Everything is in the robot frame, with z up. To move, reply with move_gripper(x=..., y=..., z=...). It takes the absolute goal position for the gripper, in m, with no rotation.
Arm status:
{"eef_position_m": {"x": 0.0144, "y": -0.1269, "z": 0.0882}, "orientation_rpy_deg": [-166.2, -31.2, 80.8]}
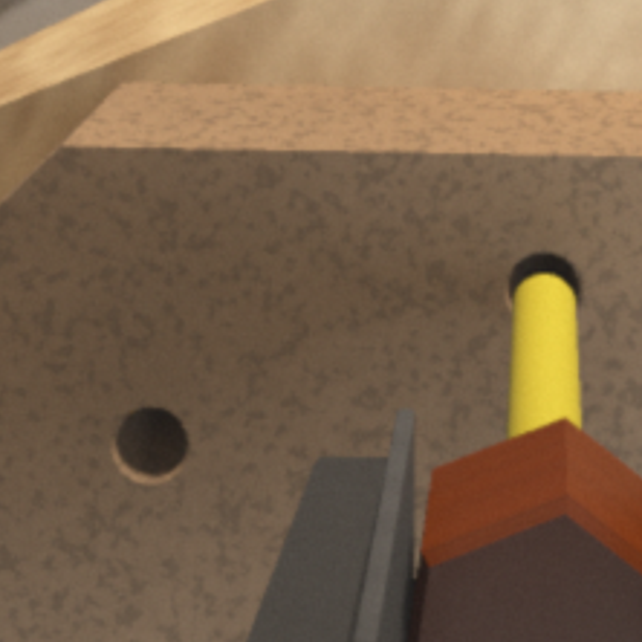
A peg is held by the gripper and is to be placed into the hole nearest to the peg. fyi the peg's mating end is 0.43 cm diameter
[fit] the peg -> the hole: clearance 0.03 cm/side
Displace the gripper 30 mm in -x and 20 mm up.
move_gripper(x=-0.0156, y=-0.1269, z=0.1082)
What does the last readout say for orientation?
[-166.2, -31.2, 80.8]
